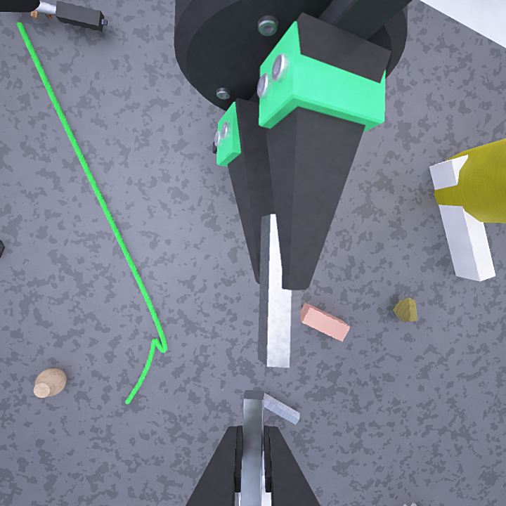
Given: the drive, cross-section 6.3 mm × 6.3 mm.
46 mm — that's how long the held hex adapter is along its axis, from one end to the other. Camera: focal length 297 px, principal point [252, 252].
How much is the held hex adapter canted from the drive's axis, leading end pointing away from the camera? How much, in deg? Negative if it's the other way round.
0
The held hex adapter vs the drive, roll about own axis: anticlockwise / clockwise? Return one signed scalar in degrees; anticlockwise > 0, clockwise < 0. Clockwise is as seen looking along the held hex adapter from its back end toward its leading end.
-31
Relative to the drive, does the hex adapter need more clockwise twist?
No.
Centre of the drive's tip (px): [254, 394]
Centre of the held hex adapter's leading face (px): [278, 361]
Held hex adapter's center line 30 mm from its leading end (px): [280, 266]
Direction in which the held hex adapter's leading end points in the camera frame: [-0.03, 1.00, -0.02]
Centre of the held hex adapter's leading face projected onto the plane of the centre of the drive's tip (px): [277, 397]
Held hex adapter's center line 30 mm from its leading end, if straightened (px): [281, 266]
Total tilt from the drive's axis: 0°
